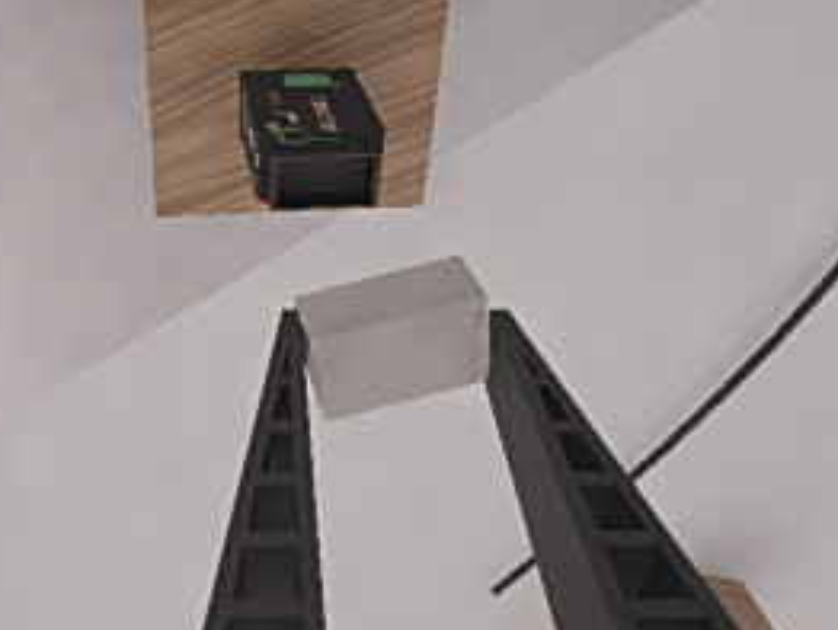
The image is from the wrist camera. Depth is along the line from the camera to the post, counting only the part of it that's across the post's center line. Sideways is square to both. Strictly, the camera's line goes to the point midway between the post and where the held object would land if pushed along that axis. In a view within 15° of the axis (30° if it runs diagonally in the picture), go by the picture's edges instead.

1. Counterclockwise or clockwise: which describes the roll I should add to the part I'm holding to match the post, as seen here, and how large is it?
Clockwise, 11°.

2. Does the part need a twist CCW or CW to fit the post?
It needs an 11° twist CW.

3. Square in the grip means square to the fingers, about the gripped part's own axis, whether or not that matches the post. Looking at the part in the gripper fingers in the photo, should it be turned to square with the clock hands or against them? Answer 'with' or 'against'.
with

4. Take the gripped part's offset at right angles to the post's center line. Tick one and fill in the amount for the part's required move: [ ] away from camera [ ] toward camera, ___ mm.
Away from camera, 2.9 mm
